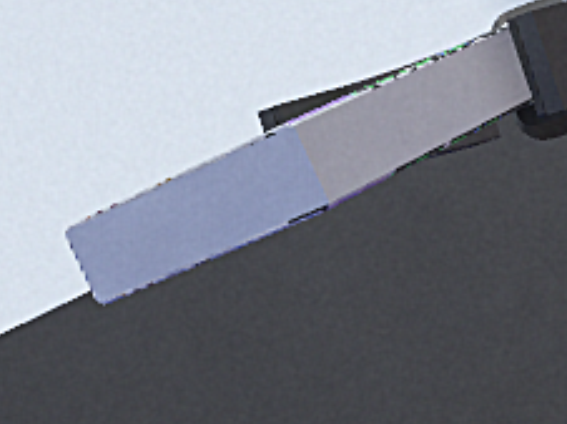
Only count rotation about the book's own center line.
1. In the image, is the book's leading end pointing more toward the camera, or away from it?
toward

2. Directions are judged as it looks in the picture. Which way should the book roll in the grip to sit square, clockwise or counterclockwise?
clockwise

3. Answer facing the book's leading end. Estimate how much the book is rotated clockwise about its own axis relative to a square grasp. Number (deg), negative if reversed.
-4

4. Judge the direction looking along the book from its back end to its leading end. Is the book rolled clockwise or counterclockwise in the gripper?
clockwise
